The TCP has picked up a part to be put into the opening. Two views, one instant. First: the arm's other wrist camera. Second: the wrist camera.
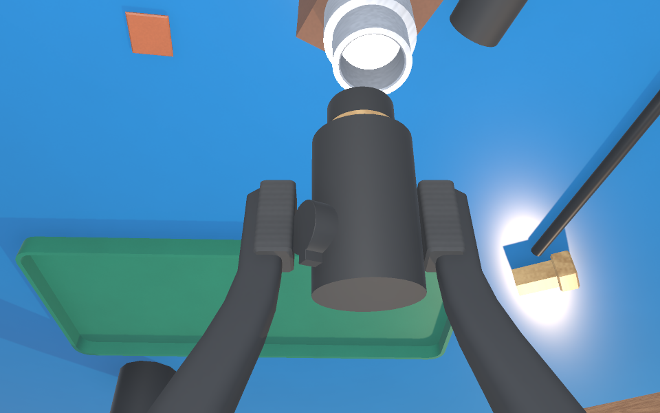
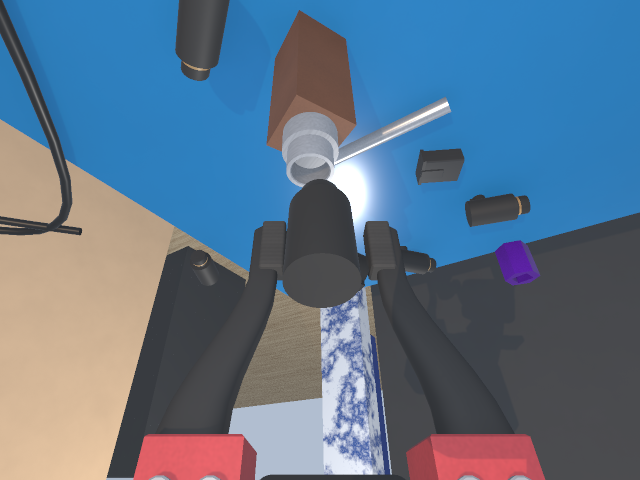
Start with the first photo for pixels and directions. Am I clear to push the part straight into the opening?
Not yet. Tilt the part's back end 16 degrees toward the camera, pivoting on its leading end. Move the part 3 mm right and 1 mm toward the camera. Then slide it straight in.
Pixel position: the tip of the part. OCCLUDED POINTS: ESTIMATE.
[360, 106]
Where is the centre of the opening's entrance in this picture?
[372, 64]
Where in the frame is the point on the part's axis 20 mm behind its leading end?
[364, 194]
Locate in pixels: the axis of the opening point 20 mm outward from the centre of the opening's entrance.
[377, 122]
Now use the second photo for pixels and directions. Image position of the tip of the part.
[319, 195]
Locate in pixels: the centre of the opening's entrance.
[310, 171]
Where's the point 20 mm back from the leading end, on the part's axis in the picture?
[320, 233]
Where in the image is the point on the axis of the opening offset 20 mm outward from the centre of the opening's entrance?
[310, 215]
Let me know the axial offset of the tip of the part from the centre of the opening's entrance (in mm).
13 mm
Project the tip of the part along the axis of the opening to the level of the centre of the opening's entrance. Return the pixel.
[318, 168]
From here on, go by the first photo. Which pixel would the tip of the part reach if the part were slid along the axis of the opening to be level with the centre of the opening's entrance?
[357, 71]
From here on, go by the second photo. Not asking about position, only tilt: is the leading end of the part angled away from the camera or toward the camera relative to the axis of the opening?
Away
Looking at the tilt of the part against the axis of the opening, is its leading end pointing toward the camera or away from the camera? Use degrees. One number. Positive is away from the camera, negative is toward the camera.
16
